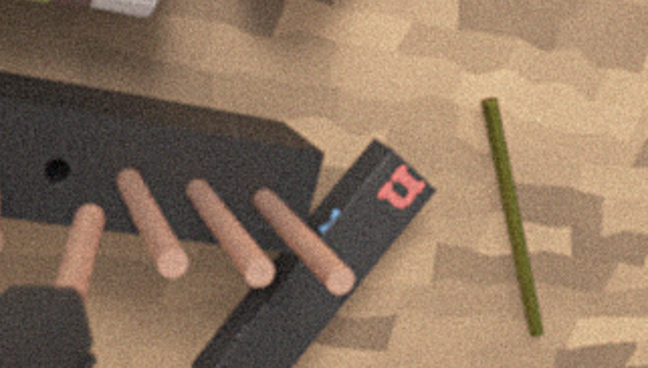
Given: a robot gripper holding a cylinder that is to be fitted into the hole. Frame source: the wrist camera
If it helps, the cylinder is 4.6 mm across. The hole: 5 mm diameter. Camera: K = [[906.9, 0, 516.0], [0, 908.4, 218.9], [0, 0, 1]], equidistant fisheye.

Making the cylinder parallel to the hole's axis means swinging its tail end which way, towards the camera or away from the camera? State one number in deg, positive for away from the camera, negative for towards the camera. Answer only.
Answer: -1

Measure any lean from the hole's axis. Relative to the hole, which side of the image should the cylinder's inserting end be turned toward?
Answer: Left

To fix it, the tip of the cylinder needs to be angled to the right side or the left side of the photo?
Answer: It needs to be angled to the left side.

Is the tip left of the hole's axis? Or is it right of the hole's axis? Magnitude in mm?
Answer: 3.0 mm right

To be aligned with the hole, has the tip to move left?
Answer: Yes

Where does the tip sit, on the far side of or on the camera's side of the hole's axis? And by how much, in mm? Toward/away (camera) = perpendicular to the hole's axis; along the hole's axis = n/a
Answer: 0.4 mm to the camera's side

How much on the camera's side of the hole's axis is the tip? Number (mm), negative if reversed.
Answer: 0.4

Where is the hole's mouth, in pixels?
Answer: (57, 171)

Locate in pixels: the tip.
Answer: (90, 218)

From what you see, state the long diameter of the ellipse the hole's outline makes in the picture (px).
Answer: 26

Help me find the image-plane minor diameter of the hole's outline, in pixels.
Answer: 25

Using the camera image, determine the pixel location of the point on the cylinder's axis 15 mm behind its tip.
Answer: (78, 262)

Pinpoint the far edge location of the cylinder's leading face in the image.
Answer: (94, 231)

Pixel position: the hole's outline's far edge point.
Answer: (61, 183)

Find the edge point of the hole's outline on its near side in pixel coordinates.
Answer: (53, 159)

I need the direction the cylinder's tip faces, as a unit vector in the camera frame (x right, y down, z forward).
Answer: [-0.31, -0.41, 0.86]

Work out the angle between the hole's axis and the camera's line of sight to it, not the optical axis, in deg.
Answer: 17

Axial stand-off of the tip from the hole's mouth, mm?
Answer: 30.3 mm

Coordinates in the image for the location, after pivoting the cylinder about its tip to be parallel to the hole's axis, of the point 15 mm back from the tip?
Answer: (102, 253)

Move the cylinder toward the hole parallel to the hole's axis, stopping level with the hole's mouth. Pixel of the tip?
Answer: (71, 164)
